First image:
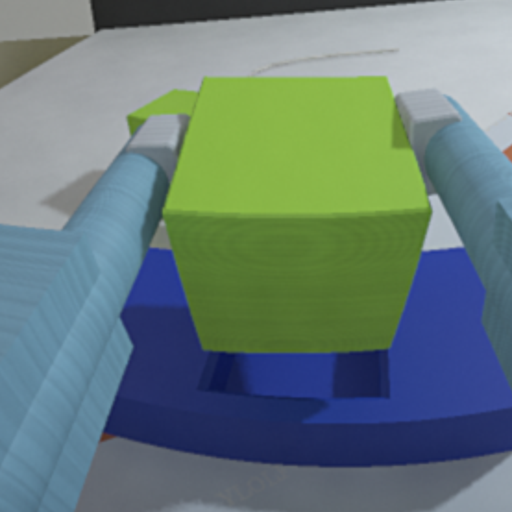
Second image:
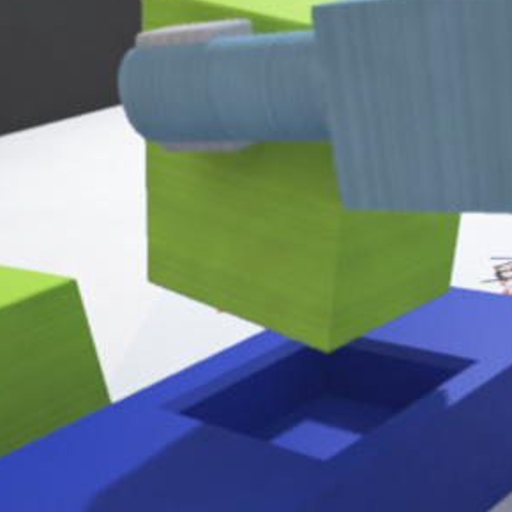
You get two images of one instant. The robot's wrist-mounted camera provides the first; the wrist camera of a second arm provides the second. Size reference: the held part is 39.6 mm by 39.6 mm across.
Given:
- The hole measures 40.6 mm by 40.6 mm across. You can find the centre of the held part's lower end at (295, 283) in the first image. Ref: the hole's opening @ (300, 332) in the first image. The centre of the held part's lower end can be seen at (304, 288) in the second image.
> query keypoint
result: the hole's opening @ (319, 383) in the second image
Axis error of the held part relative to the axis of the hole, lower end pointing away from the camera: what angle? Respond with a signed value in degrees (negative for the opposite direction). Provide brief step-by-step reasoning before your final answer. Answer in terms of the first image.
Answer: Lower end at (295, 283)
30 mm back along its center line: (296, 200)
If it were straight, that would be at (282, 181)
The difference has a component of 17.1 px towards the camera
At about 2.58 px/mm, that's 17.1 / 2.58 = 6.6 mm
Its tail end leans asin(6.6 / 30) = 13° that way, so its lower end points away from the camera
=> 13

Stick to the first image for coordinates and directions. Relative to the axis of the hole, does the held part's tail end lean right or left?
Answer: Right

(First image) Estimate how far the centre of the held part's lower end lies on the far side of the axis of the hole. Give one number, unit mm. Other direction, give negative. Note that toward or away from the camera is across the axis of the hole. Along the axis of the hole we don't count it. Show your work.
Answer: The first image: lower end at (295, 283), hole at (300, 332)
The second image: lower end at (304, 288), hole at (319, 383)
Let g be the gap along the axis, d the offset away from the first image's camera, and s the offset to the right in the first image
s ≈ 0.4 mm
In the first image it looks 12.4 mm out along the axis: 0.65 g + 0.76 d = 12.4
In the second image it looks 17.6 mm out along the axis: 0.92 g + 0.23 d + 0.32 s = 17.6
Solving: g = 19.0 mm, d = 0.1 mm
=> 0.1

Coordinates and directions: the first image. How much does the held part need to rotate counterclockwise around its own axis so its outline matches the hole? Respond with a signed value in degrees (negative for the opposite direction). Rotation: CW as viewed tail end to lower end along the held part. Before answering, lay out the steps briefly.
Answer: Across its lower end, its midline runs from (215, 281) to (376, 279)
Matched to the hole, that would run from (216, 274) to (376, 287)
So it's rolled about 7° counterclockwise
=> -7

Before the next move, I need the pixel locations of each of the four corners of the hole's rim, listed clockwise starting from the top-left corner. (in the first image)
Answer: (240, 279), (377, 280), (381, 392), (206, 385)

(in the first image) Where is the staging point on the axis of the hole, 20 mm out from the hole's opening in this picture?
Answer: (293, 280)

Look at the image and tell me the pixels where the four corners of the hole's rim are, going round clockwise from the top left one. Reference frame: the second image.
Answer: (171, 405), (315, 331), (465, 362), (324, 452)

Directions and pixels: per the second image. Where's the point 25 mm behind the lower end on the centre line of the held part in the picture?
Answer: (314, 150)

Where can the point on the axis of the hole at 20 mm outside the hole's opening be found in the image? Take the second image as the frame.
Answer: (302, 284)

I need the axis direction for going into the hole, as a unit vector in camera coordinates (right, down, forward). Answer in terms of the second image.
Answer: [0.11, 0.87, 0.48]

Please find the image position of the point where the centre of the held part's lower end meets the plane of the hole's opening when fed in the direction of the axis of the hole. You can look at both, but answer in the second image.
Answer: (319, 382)

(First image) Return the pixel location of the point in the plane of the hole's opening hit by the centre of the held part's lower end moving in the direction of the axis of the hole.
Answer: (302, 331)
